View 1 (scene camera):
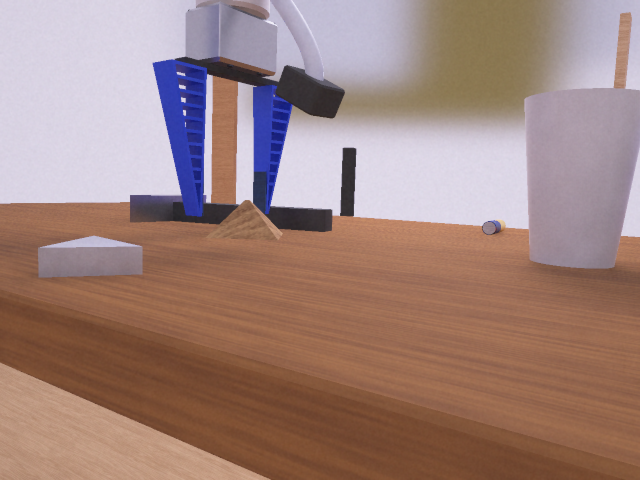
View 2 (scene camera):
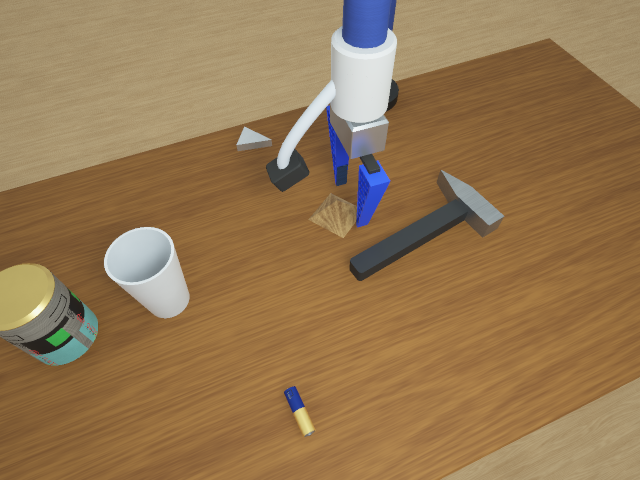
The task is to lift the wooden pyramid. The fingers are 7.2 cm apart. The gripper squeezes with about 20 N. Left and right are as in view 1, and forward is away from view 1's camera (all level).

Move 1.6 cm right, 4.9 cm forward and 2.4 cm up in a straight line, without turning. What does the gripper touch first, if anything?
Nothing
